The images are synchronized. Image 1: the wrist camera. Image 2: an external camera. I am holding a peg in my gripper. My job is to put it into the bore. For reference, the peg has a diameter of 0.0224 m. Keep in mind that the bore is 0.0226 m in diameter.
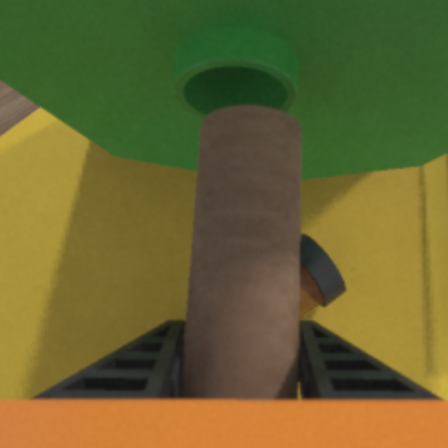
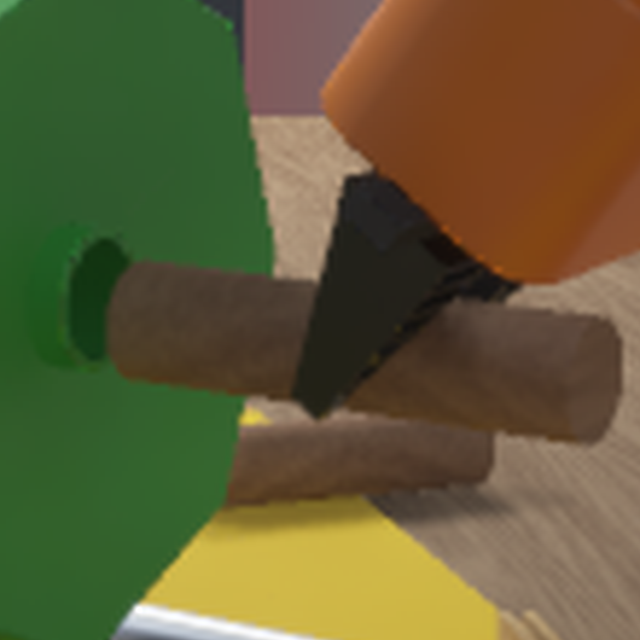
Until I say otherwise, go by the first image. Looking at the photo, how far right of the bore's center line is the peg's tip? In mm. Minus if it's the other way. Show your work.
Tip at (251, 130), bore at (235, 95)
Gap along the axis ≈ 6.3 mm
Pushed straight in, it lands at (251, 105)
Its miss has a component of 16.3 px right
Scale that way ≈ 4.52 px/mm
Offset = 16.3 / 4.52 = 3.6 mm
So: 3.6
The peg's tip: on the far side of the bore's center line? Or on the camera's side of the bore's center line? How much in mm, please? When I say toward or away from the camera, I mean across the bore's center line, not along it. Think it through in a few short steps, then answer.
The first image: tip at (251, 130), bore at (235, 95)
The second image: tip at (139, 320), bore at (100, 299)
Let g be the gap along the axis, d the offset away from the first image's camera, and s the offset to the right in the first image
s ≈ 3.6 mm
In the first image it looks 7.3 mm out along the axis: 0.86 g + 0.5 d - 0.01 s = 7.3
In the second image it looks 2.9 mm across the axis (down is positive): 0.98 d - 0.22 s = 2.9
Solving: g = 6.3 mm, d = 3.8 mm
So: Far side, 3.8 mm
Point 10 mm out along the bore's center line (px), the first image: (234, 137)
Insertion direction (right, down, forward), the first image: [0.01, -0.96, 0.29]
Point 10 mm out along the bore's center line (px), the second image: (146, 305)
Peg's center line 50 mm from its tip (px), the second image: (376, 351)
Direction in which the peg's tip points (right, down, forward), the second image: [-0.85, -0.10, 0.52]
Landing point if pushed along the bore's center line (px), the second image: (110, 316)
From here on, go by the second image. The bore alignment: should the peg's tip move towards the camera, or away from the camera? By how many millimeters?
Towards, 4.4 mm
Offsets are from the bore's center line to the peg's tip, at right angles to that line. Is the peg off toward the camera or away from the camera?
away from the camera
